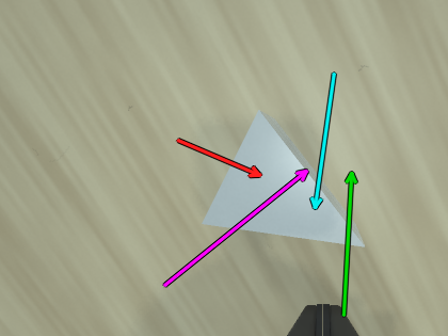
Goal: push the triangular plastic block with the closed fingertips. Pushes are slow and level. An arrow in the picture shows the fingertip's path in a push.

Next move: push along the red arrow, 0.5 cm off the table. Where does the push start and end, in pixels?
From (178, 140) to (259, 175)

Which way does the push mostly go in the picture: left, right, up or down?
right

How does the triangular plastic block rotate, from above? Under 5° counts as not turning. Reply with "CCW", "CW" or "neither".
neither
